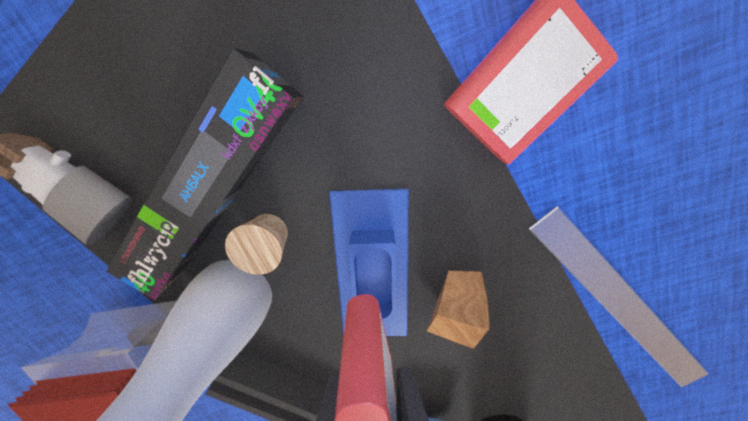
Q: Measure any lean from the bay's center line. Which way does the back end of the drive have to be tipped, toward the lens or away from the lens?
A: Away from the lens
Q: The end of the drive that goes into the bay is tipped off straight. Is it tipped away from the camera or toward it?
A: away
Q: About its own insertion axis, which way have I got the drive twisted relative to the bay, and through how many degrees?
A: Counterclockwise, through 9.3 degrees.
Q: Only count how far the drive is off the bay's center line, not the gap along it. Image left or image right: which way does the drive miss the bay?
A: Image left
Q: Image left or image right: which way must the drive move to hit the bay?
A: Image right
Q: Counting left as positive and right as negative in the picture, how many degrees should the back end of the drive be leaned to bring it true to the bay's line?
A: 2.6°
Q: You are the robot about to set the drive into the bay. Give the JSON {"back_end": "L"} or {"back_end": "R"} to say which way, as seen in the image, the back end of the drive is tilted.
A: {"back_end": "R"}
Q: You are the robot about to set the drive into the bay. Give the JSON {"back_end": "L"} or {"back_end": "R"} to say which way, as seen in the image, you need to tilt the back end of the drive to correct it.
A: {"back_end": "L"}
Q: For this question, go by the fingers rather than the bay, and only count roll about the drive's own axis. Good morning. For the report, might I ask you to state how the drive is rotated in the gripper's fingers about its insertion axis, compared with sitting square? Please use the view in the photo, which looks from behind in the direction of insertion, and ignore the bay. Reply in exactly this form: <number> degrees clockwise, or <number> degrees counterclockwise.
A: 10.6 degrees counterclockwise
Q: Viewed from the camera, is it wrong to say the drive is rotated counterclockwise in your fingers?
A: No
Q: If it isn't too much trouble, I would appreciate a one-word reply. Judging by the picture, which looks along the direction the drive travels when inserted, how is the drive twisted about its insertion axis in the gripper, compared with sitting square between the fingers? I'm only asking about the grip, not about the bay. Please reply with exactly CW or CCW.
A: CCW
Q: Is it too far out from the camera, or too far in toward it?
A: Too far out from the camera, 8.7 mm.
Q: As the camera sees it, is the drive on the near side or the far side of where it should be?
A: the far side
